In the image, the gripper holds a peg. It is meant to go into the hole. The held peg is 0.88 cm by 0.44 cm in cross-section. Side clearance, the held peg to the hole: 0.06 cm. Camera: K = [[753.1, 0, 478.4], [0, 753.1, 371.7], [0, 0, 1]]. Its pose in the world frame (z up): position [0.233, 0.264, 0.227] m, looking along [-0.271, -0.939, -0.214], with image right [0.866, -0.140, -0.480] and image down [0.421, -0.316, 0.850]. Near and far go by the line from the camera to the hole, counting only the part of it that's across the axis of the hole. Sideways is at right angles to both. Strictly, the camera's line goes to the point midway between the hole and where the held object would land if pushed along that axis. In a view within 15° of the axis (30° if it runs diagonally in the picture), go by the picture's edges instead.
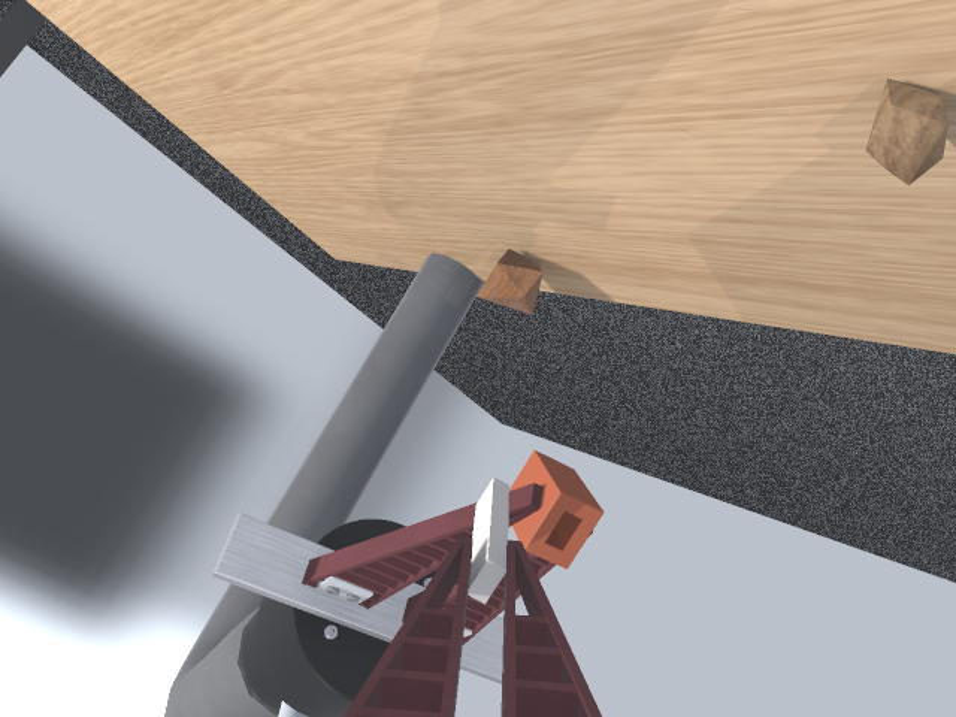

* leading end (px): x=492, y=494
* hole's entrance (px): x=564, y=531
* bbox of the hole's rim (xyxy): [545, 512, 582, 551]
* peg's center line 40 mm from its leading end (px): x=486, y=578
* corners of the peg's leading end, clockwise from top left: x=493, y=476, x=509, y=485, x=491, y=513, x=476, y=504
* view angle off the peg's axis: 24°
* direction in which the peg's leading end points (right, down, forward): [0.05, -0.26, 0.97]
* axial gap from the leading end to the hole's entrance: 1.9 mm
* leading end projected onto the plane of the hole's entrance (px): x=491, y=491
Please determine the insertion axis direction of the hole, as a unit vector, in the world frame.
[-0.54, -0.76, -0.37]
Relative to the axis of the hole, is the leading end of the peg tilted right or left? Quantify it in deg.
right, 10°
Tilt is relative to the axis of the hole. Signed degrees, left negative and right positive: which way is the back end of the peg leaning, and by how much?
-10°
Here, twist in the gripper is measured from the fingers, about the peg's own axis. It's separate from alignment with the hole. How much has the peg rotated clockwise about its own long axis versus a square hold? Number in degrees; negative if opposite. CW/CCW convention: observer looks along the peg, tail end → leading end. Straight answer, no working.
26
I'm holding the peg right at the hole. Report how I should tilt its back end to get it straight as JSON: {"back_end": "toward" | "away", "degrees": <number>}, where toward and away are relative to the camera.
{"back_end": "away", "degrees": 8}
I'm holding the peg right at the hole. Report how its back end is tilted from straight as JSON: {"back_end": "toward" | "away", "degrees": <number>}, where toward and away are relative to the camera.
{"back_end": "toward", "degrees": 8}
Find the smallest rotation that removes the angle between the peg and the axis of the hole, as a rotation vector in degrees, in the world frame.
[-2, 7, -11]
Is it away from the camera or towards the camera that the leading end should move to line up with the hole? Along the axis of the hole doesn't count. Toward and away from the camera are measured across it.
away
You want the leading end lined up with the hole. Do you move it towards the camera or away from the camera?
away
